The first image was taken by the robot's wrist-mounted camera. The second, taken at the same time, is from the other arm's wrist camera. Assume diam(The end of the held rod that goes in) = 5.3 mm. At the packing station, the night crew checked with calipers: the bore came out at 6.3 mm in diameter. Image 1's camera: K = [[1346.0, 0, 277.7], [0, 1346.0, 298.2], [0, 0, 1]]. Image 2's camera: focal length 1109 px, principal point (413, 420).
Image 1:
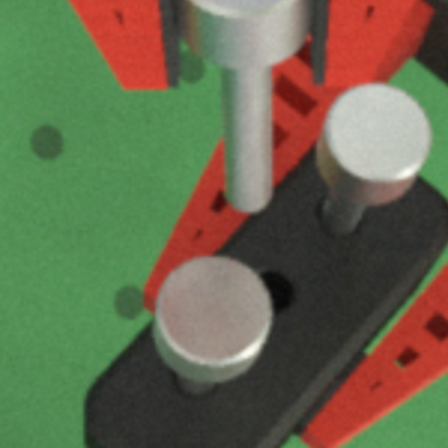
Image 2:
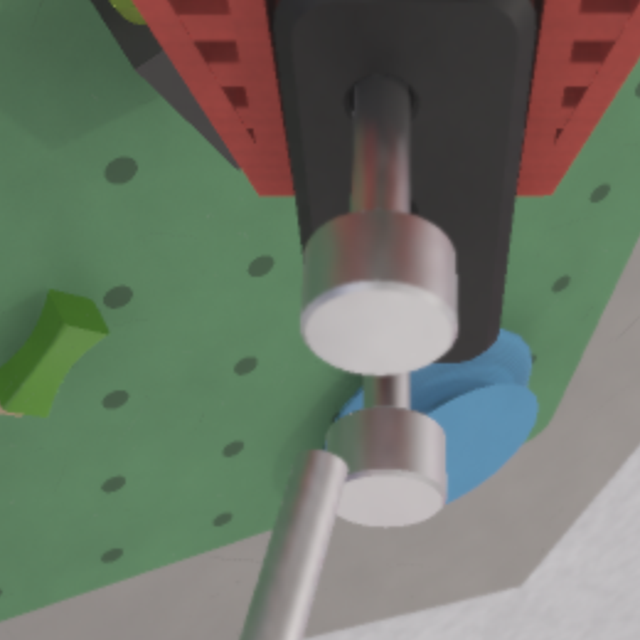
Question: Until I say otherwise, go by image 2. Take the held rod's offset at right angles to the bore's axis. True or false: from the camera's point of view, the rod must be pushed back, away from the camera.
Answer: False
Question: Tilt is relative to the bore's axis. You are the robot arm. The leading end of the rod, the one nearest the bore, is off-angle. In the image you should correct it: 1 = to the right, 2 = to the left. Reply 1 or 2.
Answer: 2
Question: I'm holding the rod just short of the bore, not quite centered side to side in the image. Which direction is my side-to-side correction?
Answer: Rightward.
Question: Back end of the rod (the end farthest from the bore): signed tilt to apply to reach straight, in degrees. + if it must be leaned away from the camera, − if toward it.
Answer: 2°
